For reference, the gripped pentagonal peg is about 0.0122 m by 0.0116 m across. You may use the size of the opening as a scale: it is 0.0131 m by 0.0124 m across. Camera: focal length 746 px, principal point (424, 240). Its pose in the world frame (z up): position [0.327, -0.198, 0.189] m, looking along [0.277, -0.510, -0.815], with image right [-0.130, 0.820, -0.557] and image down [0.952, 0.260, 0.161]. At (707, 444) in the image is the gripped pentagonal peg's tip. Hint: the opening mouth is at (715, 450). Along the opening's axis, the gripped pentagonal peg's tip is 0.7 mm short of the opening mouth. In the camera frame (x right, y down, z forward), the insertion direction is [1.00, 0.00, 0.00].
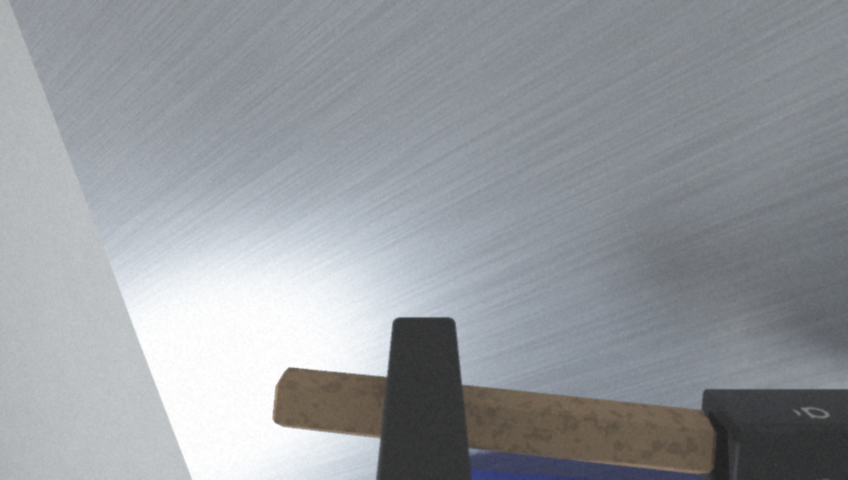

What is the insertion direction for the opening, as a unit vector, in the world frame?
[-0.13, 0.82, -0.56]
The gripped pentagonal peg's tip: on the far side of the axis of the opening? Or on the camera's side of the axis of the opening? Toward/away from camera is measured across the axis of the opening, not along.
Far side
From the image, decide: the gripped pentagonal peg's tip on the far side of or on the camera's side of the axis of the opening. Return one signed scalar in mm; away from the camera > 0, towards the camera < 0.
1.8
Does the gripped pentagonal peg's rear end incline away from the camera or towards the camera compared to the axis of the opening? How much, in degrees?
2 degrees away
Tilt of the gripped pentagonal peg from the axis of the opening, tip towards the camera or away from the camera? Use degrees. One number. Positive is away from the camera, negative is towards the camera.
-2
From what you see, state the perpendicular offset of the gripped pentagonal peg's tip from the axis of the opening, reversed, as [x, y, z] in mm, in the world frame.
[-0.1, 1.1, 1.7]
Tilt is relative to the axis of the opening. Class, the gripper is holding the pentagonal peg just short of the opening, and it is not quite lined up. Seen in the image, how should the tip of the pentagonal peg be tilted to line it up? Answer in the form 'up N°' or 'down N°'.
up 6°
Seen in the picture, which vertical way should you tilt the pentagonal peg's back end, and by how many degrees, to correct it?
Down, 6°
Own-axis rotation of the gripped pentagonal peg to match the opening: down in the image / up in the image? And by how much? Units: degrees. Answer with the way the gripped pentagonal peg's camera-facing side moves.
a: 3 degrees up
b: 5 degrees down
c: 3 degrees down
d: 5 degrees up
d
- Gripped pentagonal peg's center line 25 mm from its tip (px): (574, 430)
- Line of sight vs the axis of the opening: 69 degrees
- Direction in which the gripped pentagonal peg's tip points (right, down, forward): [0.99, 0.09, -0.07]
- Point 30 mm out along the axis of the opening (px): (554, 450)
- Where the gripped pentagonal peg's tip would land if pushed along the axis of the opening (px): (711, 444)
